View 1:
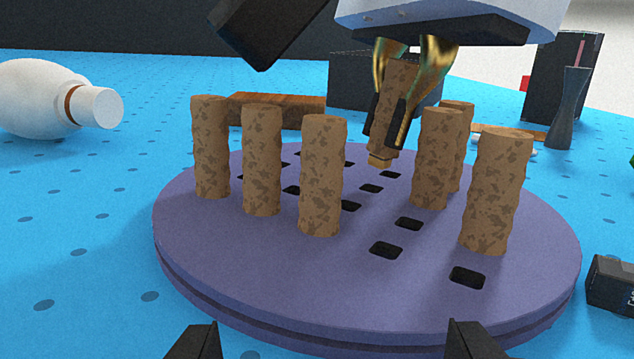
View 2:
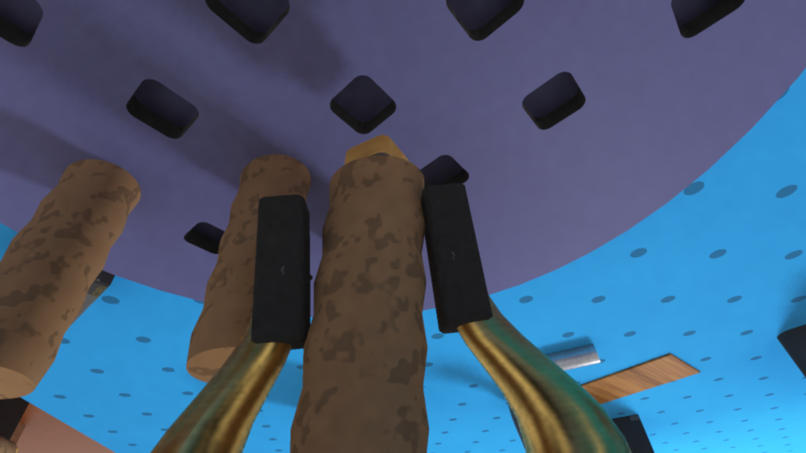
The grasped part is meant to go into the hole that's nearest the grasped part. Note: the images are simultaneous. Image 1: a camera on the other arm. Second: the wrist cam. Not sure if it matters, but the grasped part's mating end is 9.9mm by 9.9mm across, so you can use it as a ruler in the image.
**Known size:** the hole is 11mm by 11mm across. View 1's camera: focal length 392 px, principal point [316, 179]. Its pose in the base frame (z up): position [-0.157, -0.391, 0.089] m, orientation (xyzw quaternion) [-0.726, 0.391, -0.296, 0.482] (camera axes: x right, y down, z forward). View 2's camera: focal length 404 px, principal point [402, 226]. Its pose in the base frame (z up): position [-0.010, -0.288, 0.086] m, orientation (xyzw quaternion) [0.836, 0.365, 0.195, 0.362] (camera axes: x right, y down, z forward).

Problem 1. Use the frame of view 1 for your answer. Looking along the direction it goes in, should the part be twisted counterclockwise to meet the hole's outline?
Yes.

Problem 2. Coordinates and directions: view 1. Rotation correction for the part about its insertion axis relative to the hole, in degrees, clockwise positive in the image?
-10.3

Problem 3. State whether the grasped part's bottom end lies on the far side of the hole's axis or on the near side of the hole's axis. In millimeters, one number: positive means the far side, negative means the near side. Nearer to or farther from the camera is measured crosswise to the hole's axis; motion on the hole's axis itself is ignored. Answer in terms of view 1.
4.3

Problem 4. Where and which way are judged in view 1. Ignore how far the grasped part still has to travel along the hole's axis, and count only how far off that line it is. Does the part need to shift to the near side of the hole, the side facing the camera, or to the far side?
near

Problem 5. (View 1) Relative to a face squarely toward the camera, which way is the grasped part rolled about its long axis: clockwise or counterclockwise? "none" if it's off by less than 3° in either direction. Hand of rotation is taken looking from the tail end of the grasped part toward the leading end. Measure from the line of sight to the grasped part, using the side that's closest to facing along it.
clockwise

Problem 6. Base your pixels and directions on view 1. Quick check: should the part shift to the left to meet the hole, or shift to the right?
It should shift to the left.

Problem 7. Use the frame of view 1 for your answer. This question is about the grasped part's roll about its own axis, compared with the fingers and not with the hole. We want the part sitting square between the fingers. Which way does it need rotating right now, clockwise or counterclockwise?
It needs rotating clockwise, by 32.4°.

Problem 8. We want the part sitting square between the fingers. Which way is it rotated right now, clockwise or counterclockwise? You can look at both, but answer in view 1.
Right now it's rotated counterclockwise, by 32.4°.

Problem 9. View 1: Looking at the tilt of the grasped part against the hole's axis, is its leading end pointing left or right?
left

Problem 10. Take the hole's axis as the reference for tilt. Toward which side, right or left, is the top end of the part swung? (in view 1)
right

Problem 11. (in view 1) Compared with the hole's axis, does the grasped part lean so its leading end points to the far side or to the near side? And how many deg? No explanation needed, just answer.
far side, 0.8°

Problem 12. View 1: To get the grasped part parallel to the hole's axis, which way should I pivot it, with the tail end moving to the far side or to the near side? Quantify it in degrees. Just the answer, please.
far side, 0.8°

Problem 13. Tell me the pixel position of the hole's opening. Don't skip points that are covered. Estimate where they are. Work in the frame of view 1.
[371, 188]

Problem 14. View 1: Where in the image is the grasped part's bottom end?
[378, 165]

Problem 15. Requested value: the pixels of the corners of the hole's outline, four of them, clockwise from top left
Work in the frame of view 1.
[357, 188], [366, 182], [385, 187], [376, 194]

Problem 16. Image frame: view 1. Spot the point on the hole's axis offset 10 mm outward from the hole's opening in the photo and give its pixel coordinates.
[373, 170]

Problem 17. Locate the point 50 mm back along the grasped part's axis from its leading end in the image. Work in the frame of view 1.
[404, 67]

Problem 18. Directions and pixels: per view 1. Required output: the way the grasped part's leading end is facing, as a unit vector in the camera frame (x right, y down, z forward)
[-0.18, 0.90, 0.39]

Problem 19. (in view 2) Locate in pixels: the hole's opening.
[363, 106]

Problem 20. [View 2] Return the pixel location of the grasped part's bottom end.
[378, 157]

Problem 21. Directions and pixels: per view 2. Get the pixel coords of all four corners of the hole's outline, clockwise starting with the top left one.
[324, 105], [362, 70], [400, 107], [363, 137]

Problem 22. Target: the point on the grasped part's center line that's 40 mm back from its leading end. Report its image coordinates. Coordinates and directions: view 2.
[363, 368]

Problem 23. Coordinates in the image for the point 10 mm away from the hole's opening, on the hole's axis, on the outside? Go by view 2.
[363, 135]

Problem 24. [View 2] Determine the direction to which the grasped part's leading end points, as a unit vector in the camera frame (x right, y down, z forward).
[0.02, -0.82, 0.57]

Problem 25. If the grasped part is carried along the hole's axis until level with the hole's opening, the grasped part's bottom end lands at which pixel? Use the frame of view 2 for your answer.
[377, 123]

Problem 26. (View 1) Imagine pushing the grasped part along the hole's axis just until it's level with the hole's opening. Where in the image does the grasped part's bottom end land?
[376, 185]
